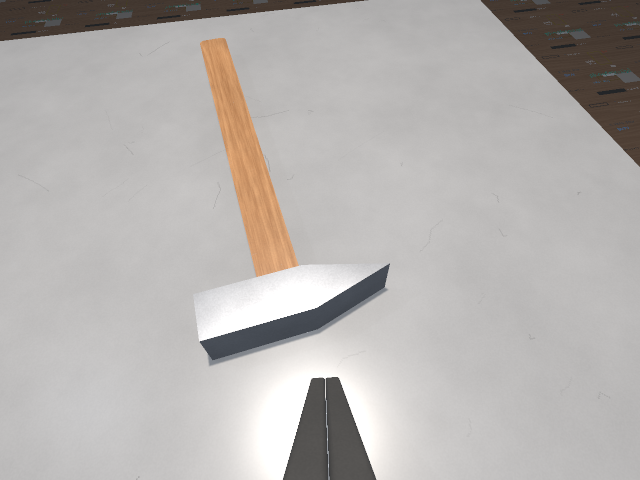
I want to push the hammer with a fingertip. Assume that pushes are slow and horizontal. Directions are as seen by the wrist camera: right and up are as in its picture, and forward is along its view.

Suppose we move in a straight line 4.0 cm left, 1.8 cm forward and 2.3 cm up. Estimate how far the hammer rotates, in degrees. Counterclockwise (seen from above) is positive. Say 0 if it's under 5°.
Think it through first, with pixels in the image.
The push goes from [325, 386] to [233, 318].
In the image, it goes mostly left.
The center of mass is at [272, 273]. Projected to the push's height, it's at [270, 267].
The push's line passes below the center of mass.
Pushing left, below the center of mass, turns it clockwise.
Answer: -12
